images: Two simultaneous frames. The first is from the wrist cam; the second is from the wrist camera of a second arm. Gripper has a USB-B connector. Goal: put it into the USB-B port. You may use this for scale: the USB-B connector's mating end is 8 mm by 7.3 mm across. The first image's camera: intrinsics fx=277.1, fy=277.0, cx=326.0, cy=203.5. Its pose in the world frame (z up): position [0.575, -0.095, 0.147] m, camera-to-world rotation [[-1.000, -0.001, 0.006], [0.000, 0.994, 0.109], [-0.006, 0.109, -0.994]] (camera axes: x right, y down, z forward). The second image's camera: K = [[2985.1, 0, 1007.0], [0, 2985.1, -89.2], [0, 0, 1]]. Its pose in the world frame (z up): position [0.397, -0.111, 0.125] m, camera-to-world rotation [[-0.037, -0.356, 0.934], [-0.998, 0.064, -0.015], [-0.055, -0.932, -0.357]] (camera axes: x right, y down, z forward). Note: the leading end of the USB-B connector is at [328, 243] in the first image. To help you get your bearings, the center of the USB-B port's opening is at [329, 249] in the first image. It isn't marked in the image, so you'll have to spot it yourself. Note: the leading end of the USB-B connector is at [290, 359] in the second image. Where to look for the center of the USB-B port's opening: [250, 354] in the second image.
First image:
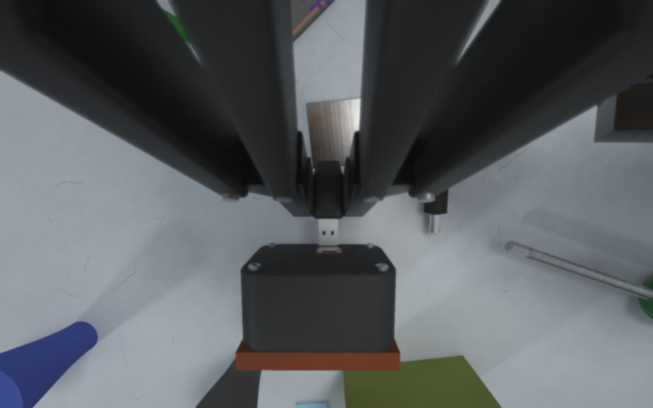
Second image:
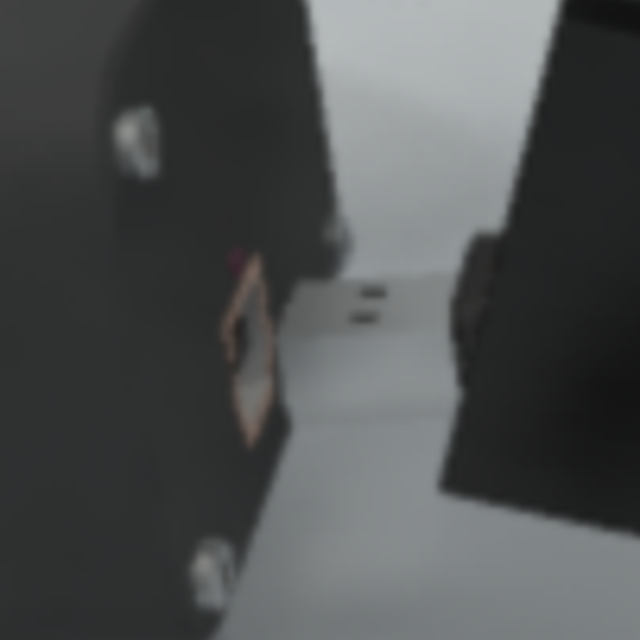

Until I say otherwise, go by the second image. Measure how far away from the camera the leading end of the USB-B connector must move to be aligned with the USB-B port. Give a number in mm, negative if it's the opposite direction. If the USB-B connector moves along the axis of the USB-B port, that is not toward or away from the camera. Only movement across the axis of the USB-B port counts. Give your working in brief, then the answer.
The second image: tip at [290, 359], USB-B port at [250, 354]
The first image: tip at [328, 243], USB-B port at [329, 249]
Let g be the gap along the axis, d the offset away from the second image's camera, and s the offset downward in the second image
s ≈ 0.5 mm
In the second image it looks 2.6 mm out along the axis: 0.97 g + 0.24 d = 2.6
In the first image it looks -0.4 mm across the axis (right is positive): -0.88 d + 0.47 s = -0.4
Solving: g = 2.5 mm, d = 0.7 mm
Answer: -0.7
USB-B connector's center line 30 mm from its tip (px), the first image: [328, 175]
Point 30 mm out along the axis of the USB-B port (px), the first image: [329, 180]
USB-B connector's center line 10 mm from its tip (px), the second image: [439, 349]
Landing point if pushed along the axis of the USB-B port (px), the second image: [253, 361]
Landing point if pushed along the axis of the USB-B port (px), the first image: [328, 249]
